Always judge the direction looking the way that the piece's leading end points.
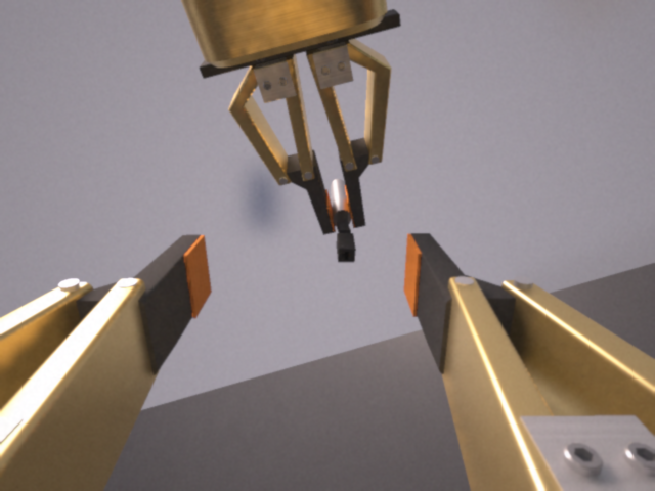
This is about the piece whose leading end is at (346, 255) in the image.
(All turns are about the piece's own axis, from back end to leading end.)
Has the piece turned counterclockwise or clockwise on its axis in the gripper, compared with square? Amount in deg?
counterclockwise, 16°
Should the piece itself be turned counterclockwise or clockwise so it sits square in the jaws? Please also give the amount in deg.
clockwise, 16°
